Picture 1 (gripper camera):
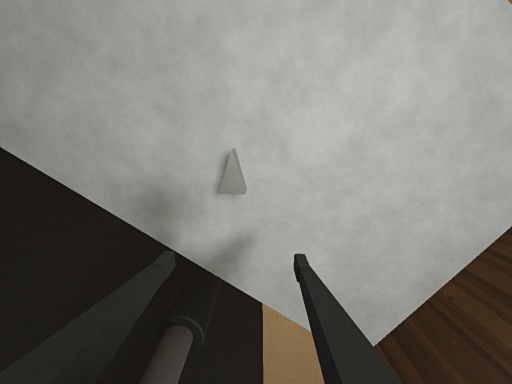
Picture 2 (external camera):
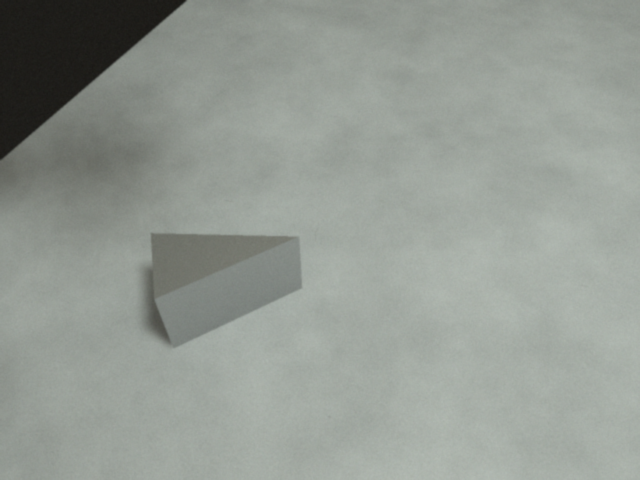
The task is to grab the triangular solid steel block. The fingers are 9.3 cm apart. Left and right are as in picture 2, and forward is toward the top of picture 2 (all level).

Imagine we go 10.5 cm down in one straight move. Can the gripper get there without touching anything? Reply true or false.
true
